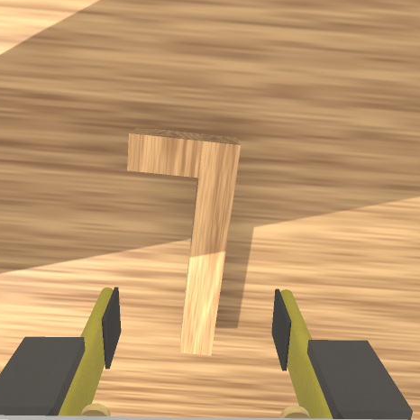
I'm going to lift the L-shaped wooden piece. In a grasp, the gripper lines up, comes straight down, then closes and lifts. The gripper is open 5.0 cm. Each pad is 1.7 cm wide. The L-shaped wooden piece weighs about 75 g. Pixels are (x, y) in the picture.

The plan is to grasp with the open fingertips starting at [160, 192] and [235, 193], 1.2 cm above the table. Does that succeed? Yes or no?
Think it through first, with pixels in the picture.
Way in: clear.
The fingers overlap it by 1.6 cm from their tips.
Width at the pads: 2.2 cm
Once gripped, the pads press on it head-on.
Weight: about 75 g
Center of mass: [198, 228], 2.7 cm horizontally from the middle of where it's gripped
The pads can hold that.
Answer: Yes
